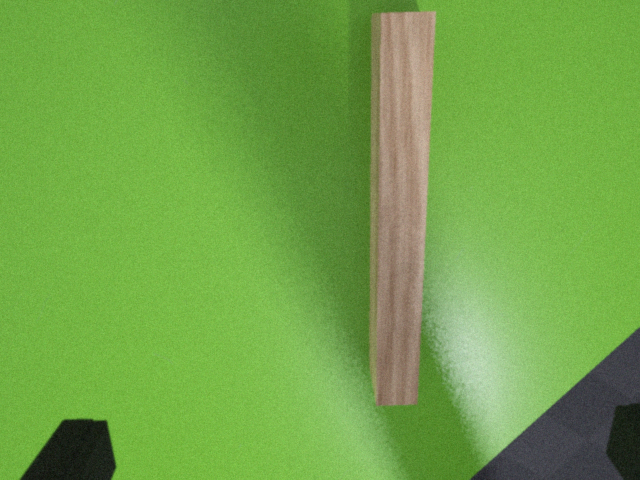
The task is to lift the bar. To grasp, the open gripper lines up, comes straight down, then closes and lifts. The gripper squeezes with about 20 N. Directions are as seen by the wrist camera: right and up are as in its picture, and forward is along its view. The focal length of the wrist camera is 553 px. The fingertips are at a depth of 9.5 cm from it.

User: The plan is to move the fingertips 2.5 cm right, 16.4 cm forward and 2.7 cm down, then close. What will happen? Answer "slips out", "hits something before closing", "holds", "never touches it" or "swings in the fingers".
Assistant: holds
